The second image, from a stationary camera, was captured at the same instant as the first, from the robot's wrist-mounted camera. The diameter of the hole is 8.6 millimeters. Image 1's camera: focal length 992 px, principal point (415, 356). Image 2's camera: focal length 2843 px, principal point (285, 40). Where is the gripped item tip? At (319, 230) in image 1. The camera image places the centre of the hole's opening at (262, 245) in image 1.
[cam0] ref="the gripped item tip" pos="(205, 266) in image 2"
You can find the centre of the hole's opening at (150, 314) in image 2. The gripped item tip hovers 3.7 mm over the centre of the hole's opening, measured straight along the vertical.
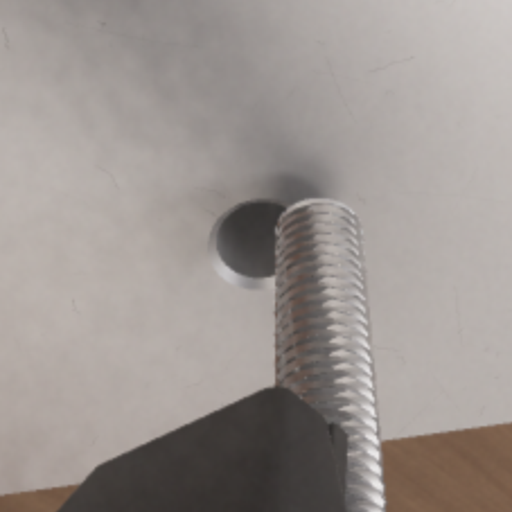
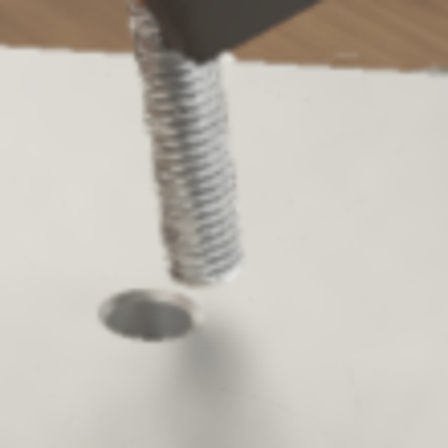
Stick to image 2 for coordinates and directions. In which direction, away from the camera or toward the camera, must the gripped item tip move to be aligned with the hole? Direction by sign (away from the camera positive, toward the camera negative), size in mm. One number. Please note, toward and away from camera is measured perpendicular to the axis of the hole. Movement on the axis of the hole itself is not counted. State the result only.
-3

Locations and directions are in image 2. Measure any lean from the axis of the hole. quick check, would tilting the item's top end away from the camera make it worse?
no

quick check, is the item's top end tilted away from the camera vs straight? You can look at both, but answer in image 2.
no

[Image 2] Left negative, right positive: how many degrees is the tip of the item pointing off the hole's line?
8°

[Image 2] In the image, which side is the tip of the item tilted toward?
Right
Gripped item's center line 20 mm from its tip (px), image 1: (325, 398)
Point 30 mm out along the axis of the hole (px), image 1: (310, 471)
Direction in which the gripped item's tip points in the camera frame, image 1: [-0.09, -0.73, 0.68]
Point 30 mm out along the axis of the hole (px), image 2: (160, 29)
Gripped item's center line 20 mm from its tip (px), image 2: (182, 92)
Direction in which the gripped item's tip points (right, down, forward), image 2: [0.09, 0.85, 0.52]
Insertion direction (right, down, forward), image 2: [-0.05, 0.91, 0.41]
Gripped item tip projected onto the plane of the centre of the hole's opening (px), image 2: (203, 300)
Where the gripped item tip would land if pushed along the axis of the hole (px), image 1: (312, 209)

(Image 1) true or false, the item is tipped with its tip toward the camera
true

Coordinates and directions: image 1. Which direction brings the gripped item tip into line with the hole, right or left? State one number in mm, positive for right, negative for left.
-5

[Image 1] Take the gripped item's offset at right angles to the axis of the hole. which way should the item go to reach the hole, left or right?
left
